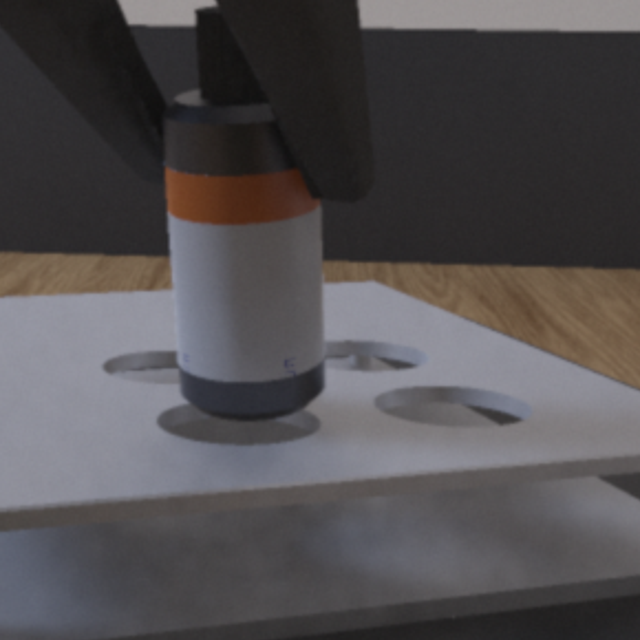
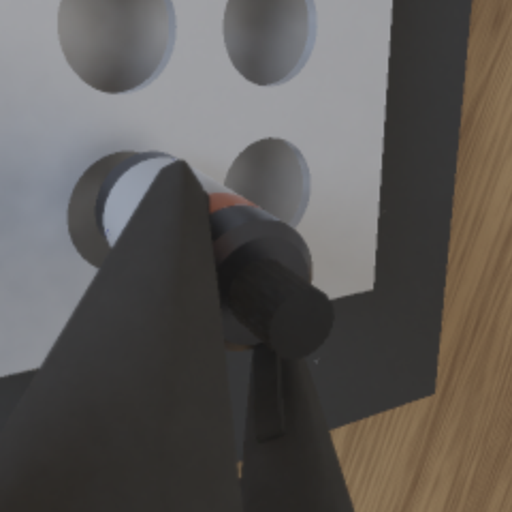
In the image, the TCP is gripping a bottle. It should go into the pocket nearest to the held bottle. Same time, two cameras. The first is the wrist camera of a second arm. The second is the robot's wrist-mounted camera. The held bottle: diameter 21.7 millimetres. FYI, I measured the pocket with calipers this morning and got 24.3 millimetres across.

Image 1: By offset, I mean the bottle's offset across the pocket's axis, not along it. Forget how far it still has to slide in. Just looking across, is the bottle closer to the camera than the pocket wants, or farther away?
farther away
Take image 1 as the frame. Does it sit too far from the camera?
Yes.
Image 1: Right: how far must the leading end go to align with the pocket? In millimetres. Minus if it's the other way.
-2.1
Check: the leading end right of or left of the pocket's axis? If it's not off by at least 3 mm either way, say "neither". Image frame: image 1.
neither
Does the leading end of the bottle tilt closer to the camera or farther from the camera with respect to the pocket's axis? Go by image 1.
farther
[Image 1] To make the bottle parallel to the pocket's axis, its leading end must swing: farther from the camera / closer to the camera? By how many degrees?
7° closer
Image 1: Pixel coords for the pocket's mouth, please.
x=238, y=421
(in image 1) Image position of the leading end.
x=253, y=398
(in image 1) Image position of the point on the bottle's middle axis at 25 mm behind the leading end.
x=245, y=236
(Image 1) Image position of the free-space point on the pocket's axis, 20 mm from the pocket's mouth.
x=241, y=287
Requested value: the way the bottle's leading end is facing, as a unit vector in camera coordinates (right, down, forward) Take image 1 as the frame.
[0.06, 0.95, 0.29]
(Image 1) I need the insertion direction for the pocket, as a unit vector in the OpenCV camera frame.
[-0.01, 0.98, 0.18]
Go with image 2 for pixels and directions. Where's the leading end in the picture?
x=144, y=203
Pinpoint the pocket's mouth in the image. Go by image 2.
x=124, y=212
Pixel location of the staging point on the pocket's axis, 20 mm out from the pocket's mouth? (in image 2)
x=176, y=235
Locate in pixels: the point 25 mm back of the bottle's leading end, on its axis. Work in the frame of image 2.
x=200, y=246
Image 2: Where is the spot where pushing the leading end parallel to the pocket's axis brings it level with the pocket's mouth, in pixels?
x=138, y=200
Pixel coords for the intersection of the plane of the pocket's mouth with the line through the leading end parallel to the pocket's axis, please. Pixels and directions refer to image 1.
x=252, y=415
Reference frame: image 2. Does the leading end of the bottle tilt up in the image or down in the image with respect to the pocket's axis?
up
